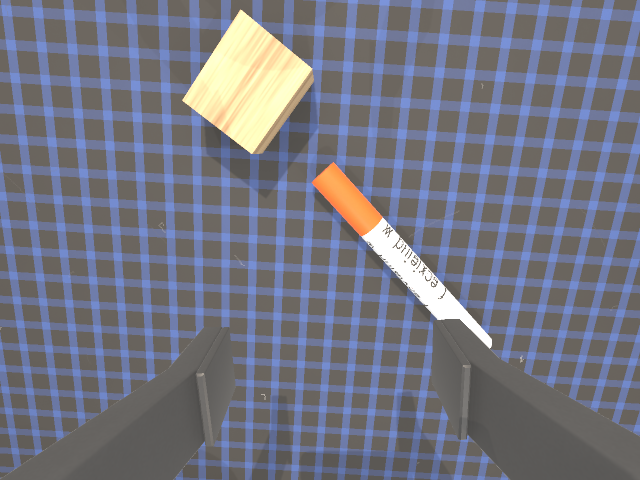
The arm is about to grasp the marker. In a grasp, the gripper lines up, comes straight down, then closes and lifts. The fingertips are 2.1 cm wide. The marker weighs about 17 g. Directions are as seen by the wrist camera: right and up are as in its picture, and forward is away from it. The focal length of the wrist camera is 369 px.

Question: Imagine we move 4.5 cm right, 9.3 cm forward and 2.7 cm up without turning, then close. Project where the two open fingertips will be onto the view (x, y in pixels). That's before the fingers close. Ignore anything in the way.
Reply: (350, 258) and (461, 254)

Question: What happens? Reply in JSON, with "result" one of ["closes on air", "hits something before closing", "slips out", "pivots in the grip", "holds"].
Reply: {"result": "holds"}

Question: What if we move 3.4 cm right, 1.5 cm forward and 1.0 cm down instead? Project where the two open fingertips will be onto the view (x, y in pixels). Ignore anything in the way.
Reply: (336, 371) and (513, 366)

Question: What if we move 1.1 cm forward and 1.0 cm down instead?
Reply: (241, 377) and (423, 372)

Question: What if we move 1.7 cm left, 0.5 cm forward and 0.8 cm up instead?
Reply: (184, 326) and (374, 320)

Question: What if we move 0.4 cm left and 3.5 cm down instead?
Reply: (218, 465) and (417, 460)
